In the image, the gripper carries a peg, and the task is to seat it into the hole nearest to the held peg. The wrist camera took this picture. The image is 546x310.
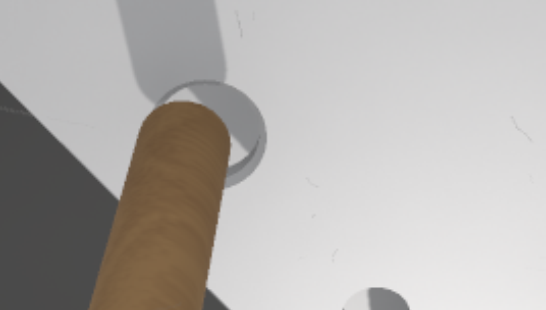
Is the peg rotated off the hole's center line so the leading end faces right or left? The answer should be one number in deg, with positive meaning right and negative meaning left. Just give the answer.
0
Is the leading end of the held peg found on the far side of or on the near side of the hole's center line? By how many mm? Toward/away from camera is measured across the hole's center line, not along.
Near side, 2.6 mm
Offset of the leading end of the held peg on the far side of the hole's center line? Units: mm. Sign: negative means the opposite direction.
-2.6
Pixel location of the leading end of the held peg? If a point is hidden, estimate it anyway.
(185, 138)
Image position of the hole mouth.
(206, 136)
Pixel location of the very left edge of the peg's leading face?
(152, 130)
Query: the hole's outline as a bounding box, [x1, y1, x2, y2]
[154, 87, 258, 183]
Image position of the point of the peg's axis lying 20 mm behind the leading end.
(170, 203)
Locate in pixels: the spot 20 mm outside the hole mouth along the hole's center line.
(192, 199)
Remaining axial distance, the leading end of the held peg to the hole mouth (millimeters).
6.8 mm
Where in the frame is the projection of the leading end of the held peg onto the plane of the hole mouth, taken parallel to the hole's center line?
(190, 118)
